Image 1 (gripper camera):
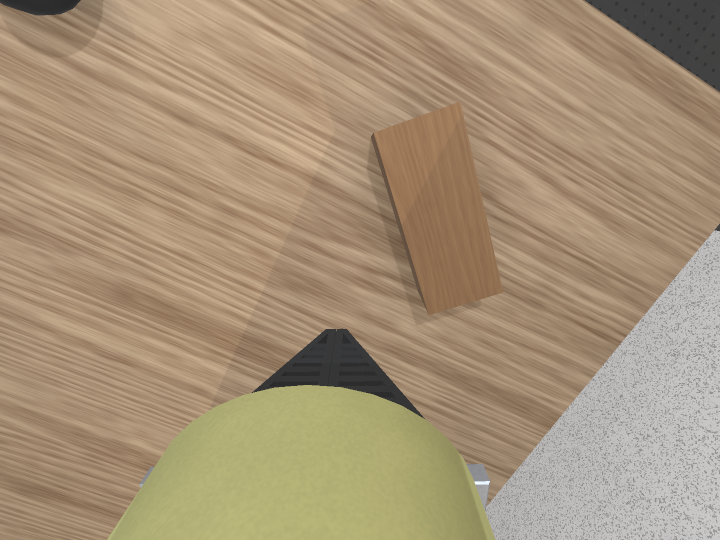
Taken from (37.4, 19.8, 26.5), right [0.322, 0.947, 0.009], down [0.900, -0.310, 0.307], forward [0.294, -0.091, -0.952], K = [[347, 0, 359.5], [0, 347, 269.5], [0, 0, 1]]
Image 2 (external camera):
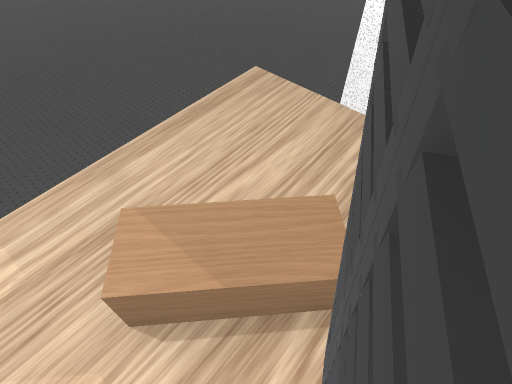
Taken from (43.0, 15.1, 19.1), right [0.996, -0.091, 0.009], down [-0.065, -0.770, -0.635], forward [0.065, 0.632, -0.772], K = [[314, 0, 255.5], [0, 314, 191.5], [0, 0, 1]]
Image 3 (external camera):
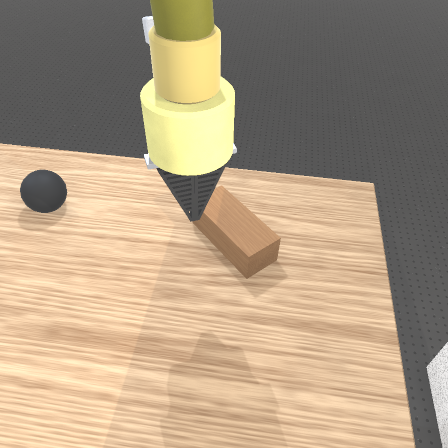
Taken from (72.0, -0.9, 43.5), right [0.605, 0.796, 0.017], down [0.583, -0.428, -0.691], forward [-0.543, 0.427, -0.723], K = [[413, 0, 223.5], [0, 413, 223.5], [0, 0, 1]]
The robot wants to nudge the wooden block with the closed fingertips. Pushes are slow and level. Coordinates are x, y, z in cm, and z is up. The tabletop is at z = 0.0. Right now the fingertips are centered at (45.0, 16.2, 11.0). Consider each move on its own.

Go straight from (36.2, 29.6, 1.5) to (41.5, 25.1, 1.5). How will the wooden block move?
It slides, and turns counterclockwise by about 25° (seen from above).

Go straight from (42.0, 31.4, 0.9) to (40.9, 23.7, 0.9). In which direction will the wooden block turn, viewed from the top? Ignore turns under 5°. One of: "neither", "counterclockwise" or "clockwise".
counterclockwise

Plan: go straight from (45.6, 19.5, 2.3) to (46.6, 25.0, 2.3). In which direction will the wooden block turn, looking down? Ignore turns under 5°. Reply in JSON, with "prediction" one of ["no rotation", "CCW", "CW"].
{"prediction": "CCW"}

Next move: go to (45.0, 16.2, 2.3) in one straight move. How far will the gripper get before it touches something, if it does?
All the way

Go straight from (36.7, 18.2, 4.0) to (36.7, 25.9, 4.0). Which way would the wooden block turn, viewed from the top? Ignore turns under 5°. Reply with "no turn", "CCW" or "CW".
CW

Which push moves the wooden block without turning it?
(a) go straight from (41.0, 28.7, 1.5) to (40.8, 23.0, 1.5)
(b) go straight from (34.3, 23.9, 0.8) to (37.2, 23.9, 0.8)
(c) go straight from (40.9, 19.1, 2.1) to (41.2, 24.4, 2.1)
(b)
